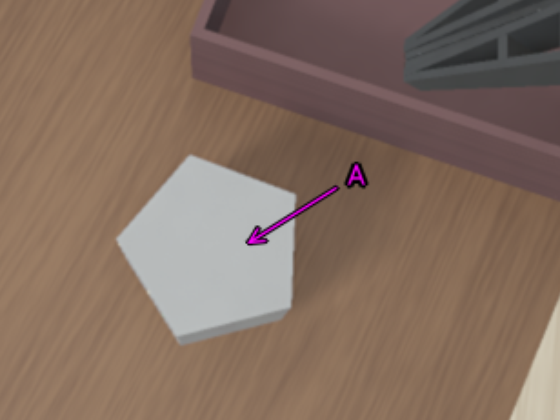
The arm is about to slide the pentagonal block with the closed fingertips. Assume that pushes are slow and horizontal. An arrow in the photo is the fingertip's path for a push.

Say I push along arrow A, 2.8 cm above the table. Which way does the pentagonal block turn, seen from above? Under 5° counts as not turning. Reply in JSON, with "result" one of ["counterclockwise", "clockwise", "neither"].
{"result": "neither"}
